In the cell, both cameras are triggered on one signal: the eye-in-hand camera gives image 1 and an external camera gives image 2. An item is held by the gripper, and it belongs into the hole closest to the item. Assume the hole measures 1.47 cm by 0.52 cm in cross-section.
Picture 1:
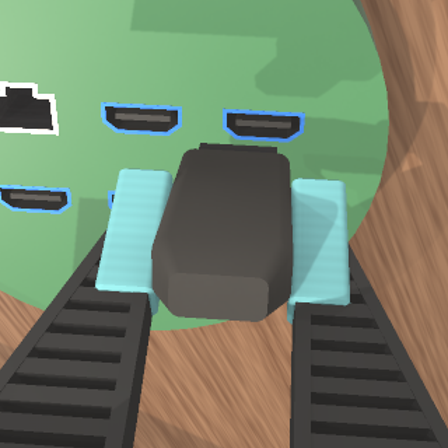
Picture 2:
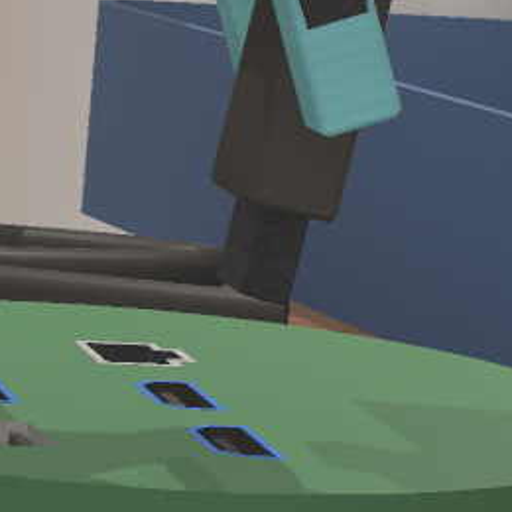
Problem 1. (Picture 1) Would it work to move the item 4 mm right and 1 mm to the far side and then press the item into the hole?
No. Swing the item's back end 10° to the far side, pivoting on its tip. Then make that move, and push it straight in.
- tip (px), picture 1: [238, 155]
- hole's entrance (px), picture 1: [263, 126]
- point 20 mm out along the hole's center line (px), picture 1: [259, 180]
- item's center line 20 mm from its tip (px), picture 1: [231, 203]
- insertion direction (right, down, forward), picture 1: [0.06, -0.51, 0.86]
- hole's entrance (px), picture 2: [232, 441]
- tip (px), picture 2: [248, 290]
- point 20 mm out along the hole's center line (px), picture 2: [249, 239]
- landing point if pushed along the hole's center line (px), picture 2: [236, 433]
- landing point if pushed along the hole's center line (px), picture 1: [242, 118]
